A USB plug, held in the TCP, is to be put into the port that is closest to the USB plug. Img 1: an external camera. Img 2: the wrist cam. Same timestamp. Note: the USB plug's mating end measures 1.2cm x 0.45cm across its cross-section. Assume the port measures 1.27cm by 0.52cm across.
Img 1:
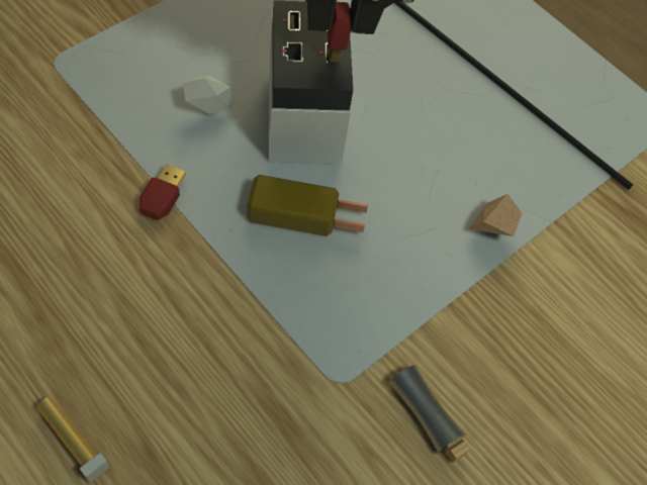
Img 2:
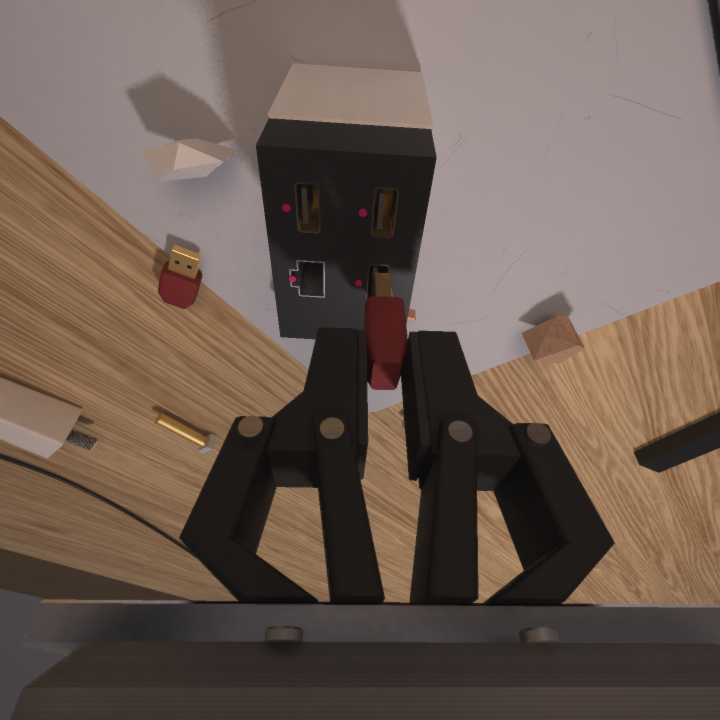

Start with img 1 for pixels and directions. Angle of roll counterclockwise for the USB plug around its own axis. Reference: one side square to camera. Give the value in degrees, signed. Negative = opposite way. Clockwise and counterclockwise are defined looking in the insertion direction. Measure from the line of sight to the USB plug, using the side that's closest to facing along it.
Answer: 11
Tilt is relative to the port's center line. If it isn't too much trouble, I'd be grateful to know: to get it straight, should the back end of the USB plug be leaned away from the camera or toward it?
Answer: Away
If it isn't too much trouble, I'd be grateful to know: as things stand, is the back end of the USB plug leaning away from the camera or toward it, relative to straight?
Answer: Toward
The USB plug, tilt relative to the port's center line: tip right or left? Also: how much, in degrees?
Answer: left, 3°
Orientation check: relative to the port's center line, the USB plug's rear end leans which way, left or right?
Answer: right
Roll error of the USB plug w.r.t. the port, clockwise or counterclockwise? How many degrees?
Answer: 0°
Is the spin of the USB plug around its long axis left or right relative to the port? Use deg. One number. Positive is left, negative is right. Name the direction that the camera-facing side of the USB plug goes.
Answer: 0
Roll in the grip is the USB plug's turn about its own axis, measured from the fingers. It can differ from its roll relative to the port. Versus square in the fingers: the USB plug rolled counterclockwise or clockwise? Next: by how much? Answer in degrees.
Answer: 0°
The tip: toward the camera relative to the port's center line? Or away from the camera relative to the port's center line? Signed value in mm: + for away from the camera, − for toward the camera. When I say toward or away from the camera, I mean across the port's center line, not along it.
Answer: -0.8
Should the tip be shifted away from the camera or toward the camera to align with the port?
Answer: away
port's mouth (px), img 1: (331, 53)
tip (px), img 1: (333, 53)
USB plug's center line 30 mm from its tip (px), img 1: (342, 13)
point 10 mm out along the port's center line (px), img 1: (333, 39)
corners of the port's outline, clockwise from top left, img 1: (326, 43), (335, 44), (336, 62), (326, 62)
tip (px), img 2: (381, 288)
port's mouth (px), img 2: (377, 283)
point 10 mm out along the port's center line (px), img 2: (376, 306)
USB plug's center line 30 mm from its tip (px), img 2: (385, 370)
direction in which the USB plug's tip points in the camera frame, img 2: [0.00, -0.77, 0.63]
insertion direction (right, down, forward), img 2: [0.04, -0.75, 0.66]
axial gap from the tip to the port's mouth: 0.9 mm
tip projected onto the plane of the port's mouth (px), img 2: (381, 286)
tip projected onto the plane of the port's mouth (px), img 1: (333, 54)
